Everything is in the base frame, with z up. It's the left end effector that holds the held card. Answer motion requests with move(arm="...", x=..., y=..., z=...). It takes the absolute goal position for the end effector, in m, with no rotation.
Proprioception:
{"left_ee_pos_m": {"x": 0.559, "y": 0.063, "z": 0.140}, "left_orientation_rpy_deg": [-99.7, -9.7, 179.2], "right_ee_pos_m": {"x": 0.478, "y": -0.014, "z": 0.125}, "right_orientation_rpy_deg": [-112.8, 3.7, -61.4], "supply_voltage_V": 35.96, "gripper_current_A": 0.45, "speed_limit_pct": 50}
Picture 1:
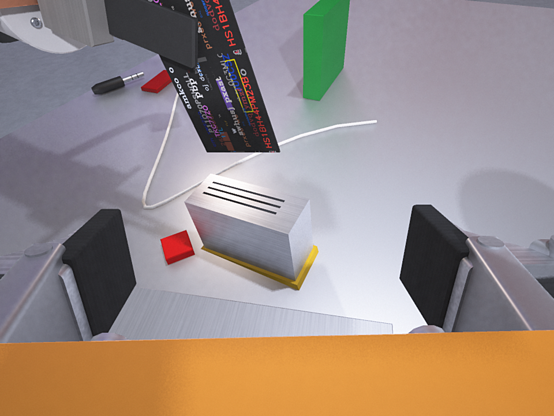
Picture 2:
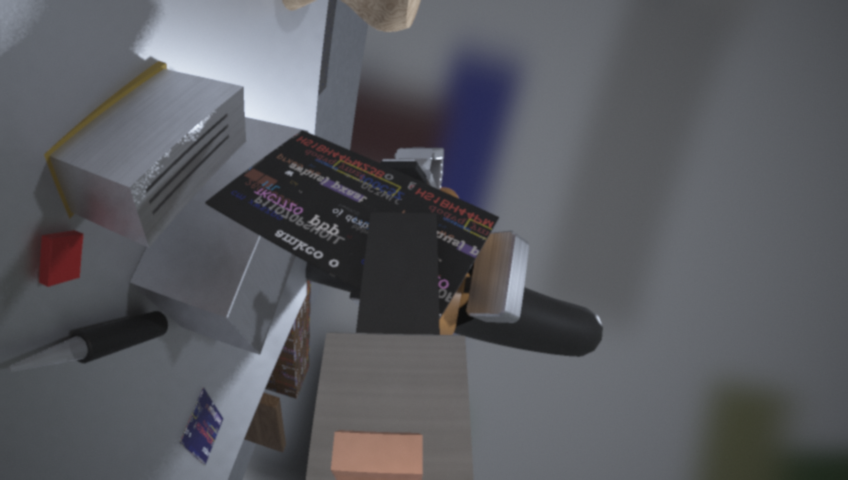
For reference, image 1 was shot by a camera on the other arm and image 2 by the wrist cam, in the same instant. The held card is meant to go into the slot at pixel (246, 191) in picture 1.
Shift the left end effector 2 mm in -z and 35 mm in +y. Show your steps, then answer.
Now at {"x": 0.559, "y": 0.063, "z": 0.140}
Move by {"x": 0.000, "y": 0.035, "z": -0.002}
x: 0.559 + 0.000 = 0.559
y: 0.063 + 0.035 = 0.098
z: 0.140 - 0.002 = 0.138
=> move(arm="left", x=0.559, y=0.098, z=0.138)
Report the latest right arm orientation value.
[-112.8, 3.7, -61.4]
